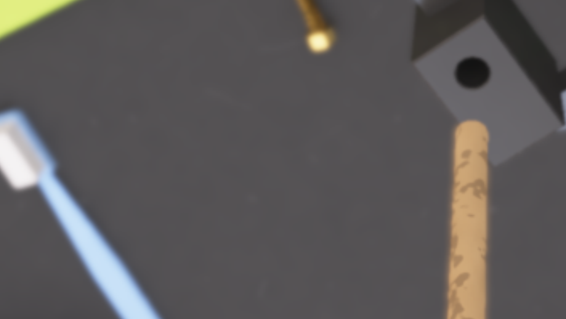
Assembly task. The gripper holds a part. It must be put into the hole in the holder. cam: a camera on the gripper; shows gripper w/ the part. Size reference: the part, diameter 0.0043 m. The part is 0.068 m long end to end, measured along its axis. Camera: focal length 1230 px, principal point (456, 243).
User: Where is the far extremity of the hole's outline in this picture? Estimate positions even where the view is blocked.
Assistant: (472, 88)
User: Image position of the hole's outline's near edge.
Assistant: (472, 57)
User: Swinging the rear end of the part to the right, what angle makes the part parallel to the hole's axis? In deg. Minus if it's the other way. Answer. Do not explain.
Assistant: +1
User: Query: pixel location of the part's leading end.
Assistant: (471, 130)
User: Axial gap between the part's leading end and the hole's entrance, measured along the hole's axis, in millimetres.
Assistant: 18.6 mm
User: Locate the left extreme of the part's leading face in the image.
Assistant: (460, 130)
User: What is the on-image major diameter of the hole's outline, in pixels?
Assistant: 34 px
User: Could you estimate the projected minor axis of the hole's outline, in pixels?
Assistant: 31 px
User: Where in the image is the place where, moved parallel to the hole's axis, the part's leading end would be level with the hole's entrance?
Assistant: (471, 72)
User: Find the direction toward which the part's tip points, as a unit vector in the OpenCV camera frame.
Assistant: [0.03, -0.68, 0.73]
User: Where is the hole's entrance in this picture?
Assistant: (472, 73)
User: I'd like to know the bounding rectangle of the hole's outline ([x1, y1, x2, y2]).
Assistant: [455, 57, 489, 88]
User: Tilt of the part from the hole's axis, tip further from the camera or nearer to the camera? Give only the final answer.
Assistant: Nearer
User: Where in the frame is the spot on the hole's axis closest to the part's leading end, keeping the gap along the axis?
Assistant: (473, 131)
